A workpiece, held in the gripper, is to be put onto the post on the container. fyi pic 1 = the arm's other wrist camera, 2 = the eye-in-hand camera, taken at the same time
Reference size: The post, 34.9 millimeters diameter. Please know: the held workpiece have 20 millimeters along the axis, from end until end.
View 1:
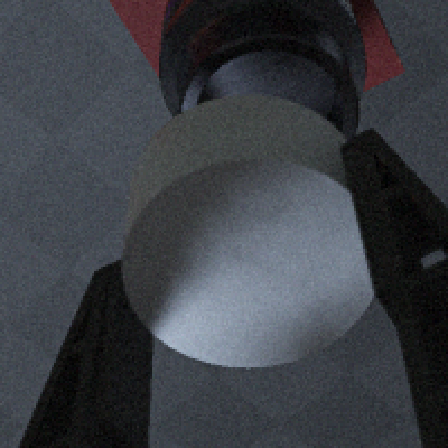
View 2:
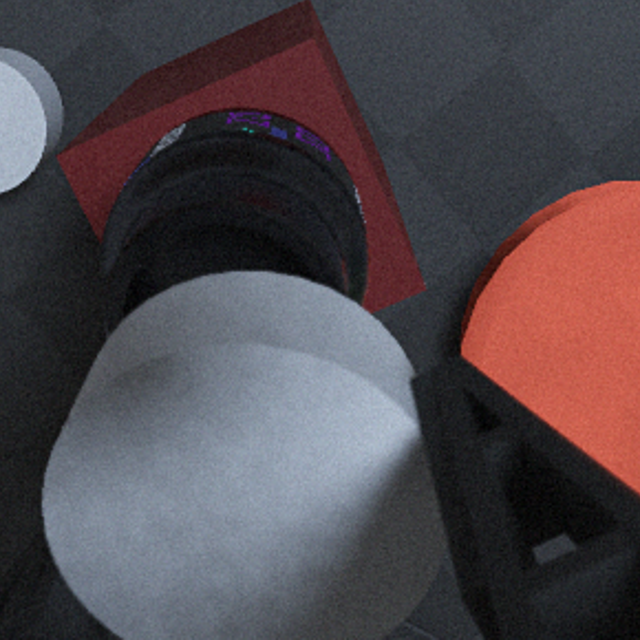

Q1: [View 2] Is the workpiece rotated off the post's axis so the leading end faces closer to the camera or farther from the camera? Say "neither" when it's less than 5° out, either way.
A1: neither
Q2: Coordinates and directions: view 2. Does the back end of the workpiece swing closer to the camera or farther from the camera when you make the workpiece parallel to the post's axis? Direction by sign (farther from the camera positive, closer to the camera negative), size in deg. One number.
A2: 1.2
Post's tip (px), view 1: (269, 119)
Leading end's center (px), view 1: (246, 198)
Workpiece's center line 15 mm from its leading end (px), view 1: (250, 252)
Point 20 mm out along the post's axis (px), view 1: (276, 171)
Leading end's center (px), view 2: (253, 431)
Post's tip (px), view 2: (224, 321)
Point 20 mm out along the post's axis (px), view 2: (212, 385)
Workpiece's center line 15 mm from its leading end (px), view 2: (246, 502)
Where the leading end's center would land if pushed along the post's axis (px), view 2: (262, 327)
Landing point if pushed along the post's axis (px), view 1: (241, 117)
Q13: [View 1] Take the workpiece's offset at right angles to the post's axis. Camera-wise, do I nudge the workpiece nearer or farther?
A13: farther
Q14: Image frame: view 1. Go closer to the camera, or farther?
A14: Farther.
